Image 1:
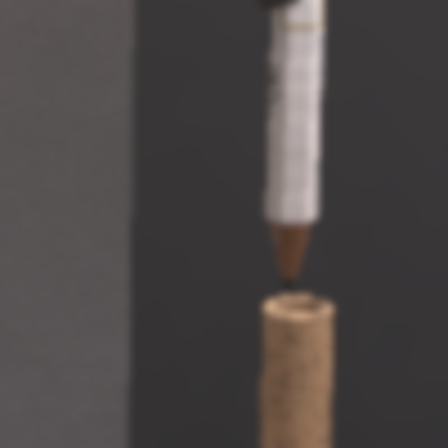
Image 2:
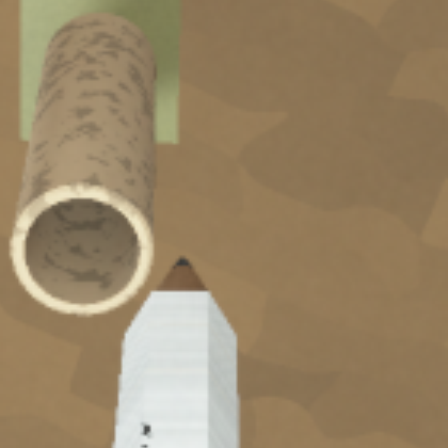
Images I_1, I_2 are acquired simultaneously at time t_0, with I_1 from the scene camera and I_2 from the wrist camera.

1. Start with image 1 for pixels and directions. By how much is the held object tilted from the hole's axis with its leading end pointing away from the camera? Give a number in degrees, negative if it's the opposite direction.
-1
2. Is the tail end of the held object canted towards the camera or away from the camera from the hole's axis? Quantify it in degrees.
1° away
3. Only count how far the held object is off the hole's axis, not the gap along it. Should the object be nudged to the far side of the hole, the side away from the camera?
Yes
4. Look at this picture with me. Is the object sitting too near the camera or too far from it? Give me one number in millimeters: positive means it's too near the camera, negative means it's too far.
+9.4 mm
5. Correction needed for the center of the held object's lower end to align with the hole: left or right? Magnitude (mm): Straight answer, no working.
2.1 mm right
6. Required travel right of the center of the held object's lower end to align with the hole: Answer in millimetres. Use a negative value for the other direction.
2.1
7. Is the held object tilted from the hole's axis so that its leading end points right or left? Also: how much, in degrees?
0°
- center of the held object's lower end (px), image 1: (288, 295)
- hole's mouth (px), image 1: (298, 306)
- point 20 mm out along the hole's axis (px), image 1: (301, 210)
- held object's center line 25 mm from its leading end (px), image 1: (292, 172)
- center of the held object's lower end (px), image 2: (182, 262)
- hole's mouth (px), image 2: (82, 252)
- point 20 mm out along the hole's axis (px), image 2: (73, 343)
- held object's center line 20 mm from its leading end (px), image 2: (179, 356)
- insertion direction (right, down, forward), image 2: [0.00, -0.42, 0.91]
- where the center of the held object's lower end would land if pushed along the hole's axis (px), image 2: (182, 241)
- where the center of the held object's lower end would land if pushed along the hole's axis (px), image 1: (287, 319)
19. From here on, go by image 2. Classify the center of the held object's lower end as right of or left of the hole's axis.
right
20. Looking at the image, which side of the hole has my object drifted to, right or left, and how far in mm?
Right, 9.5 mm
